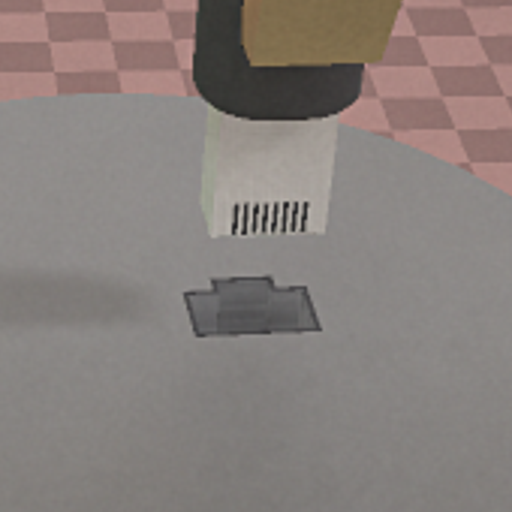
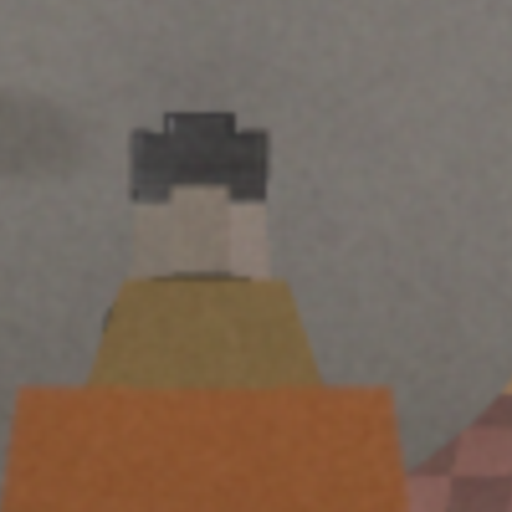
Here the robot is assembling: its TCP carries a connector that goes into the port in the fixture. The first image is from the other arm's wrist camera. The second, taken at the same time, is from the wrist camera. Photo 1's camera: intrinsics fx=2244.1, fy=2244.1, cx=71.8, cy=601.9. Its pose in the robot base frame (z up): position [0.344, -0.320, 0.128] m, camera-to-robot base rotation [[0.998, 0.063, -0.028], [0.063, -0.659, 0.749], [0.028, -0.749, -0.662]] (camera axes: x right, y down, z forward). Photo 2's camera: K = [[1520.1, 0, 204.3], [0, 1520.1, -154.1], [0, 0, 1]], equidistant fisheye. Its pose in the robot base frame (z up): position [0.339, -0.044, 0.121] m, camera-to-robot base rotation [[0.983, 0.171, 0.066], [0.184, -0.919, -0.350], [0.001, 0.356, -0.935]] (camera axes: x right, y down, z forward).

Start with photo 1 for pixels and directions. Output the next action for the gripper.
It's lined up and straight, so push it straight in.
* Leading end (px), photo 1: [261, 219]
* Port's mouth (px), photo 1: [251, 311]
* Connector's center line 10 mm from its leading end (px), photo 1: [270, 131]
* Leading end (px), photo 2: [200, 234]
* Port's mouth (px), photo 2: [199, 168]
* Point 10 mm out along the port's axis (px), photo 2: [199, 227]
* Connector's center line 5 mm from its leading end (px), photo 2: [200, 266]
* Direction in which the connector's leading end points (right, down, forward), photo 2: [-0.01, -0.36, 0.93]
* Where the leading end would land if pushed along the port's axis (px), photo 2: [200, 168]
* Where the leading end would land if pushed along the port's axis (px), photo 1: [252, 311]
